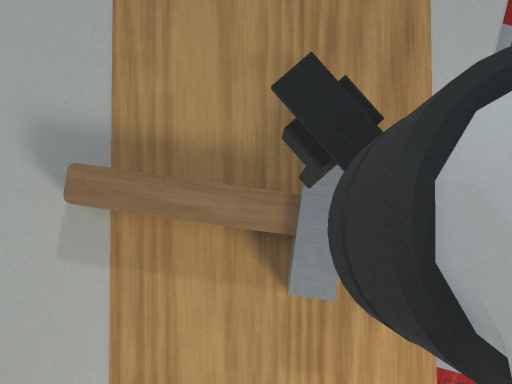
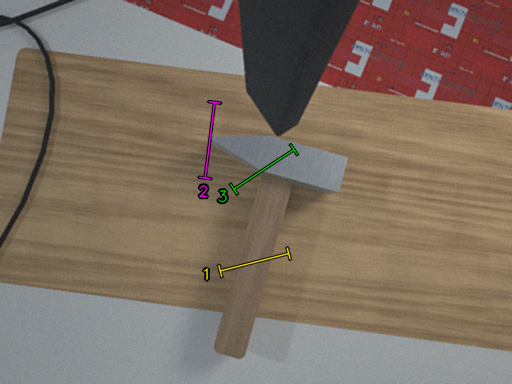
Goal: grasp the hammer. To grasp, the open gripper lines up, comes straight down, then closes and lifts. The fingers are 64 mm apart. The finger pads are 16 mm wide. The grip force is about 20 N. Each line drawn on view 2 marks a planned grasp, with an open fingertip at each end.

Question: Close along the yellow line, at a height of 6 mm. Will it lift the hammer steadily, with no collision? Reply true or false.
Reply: false
